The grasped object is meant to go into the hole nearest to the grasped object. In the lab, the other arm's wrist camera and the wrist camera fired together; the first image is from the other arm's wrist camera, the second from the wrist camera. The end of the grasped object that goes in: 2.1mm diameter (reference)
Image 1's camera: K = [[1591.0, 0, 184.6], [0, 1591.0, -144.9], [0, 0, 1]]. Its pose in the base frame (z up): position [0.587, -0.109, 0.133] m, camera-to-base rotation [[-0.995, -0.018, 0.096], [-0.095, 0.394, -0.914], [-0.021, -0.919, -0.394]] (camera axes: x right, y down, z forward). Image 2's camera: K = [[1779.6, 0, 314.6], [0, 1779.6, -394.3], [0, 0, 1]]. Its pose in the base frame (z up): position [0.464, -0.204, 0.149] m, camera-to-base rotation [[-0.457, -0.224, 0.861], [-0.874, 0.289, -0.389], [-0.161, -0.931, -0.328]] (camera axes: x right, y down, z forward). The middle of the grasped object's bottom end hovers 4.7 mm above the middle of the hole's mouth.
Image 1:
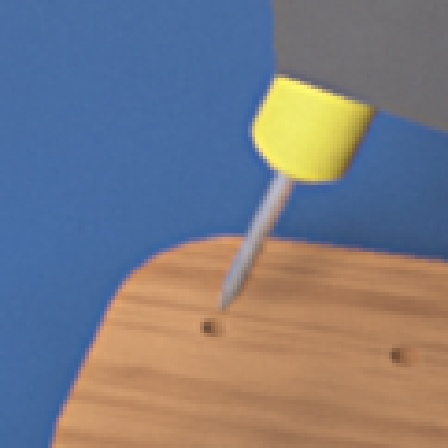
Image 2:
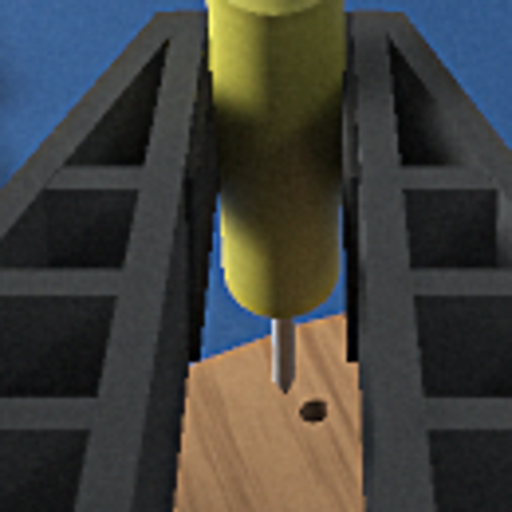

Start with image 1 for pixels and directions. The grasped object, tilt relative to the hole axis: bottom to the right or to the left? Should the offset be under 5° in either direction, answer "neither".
left
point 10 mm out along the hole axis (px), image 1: x=214, y=253
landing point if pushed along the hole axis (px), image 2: x=292, y=430
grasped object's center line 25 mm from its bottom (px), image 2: x=281, y=253
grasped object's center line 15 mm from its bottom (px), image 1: x=271, y=207
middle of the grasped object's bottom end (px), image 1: x=220, y=310
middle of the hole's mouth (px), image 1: x=215, y=327
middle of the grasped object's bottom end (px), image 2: x=284, y=392
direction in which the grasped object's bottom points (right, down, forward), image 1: [-0.34, 0.84, 0.42]
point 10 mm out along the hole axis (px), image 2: x=298, y=331
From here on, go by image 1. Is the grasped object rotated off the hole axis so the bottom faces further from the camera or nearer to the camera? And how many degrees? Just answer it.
3.3° further
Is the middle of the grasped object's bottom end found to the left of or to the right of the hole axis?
right
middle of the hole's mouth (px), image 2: x=315, y=410
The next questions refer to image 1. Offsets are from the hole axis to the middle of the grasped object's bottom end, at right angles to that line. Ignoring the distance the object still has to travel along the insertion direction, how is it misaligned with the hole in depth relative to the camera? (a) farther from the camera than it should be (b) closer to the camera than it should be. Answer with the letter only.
b
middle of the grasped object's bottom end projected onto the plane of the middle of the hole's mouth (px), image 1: x=221, y=345
